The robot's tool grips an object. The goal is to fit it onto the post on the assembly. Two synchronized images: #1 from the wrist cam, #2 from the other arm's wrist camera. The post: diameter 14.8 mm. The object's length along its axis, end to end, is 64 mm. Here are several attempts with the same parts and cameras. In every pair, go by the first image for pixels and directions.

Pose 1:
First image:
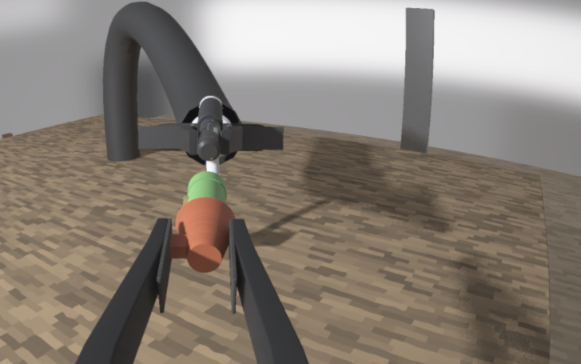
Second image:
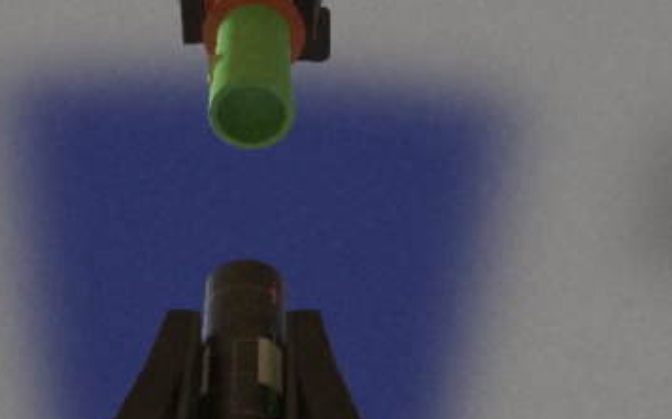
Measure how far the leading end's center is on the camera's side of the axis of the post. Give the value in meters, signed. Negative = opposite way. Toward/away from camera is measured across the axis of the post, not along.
0.0000
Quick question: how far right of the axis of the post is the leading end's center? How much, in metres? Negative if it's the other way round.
0.0000

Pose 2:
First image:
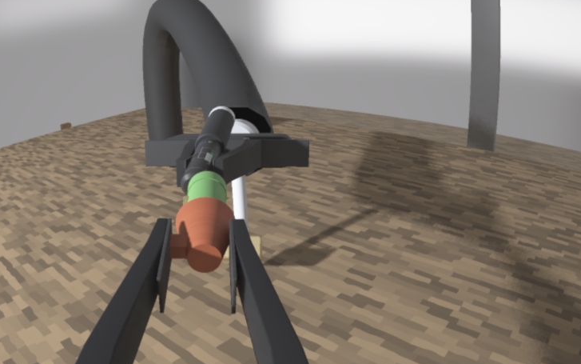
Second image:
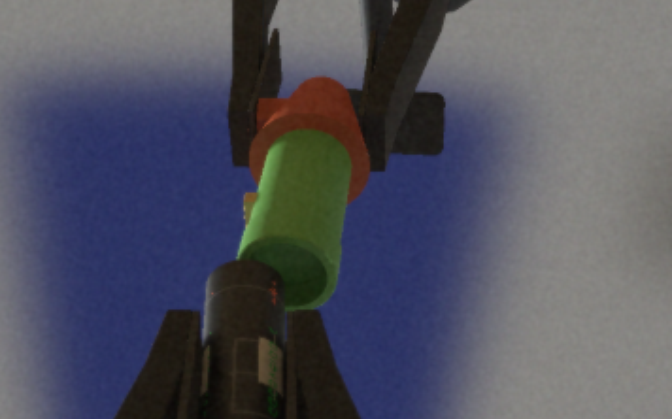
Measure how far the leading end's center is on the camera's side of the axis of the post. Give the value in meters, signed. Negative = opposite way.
0.0031
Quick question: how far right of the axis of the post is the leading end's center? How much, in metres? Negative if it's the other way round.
0.0069

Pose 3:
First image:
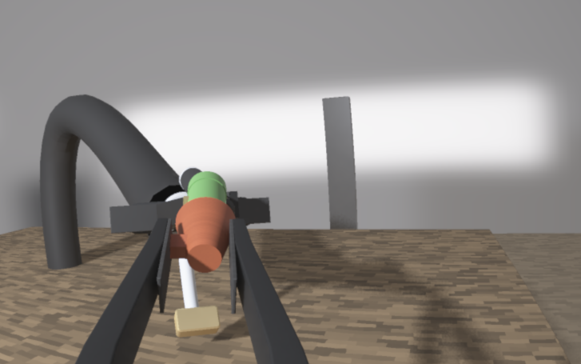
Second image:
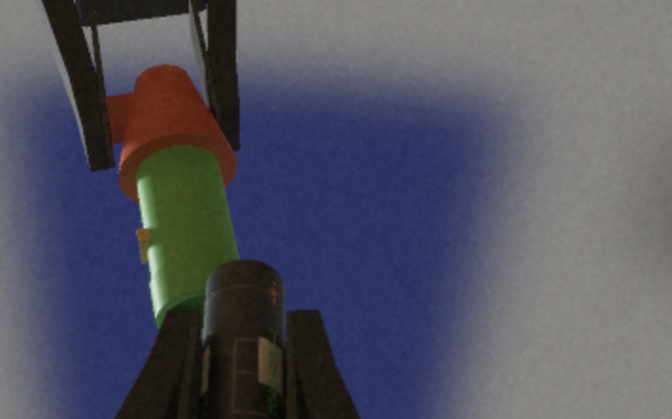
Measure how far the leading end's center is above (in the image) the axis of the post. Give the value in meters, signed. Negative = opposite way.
0.0136
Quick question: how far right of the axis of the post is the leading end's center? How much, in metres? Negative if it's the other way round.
-0.0090
